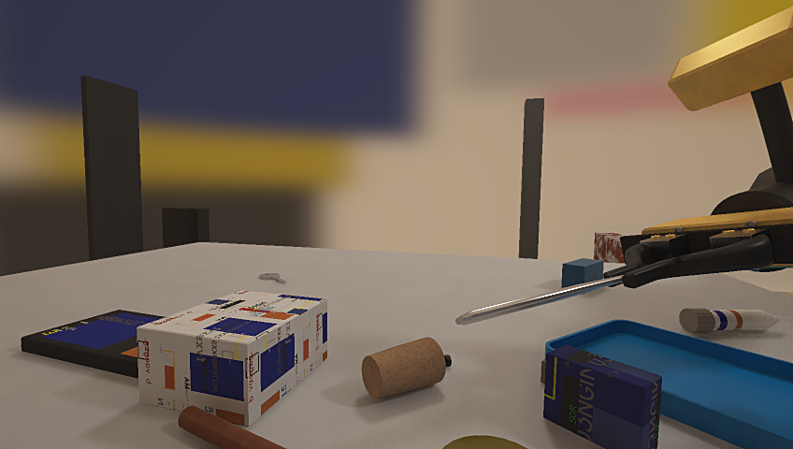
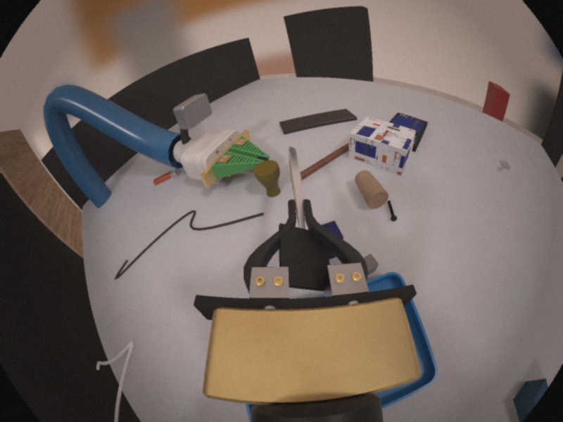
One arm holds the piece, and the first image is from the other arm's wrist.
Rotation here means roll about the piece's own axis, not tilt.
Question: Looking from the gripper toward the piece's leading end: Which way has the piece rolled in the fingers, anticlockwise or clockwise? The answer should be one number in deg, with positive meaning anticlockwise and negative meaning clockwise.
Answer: -23
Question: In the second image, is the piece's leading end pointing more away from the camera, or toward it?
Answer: away
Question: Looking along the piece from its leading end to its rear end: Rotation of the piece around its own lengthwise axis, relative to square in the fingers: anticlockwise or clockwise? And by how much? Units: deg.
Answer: 23° anticlockwise
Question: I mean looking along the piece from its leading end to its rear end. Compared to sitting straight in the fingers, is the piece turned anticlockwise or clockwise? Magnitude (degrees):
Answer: 23° anticlockwise
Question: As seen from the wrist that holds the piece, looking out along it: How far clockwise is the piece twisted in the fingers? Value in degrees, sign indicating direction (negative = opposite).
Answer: 23
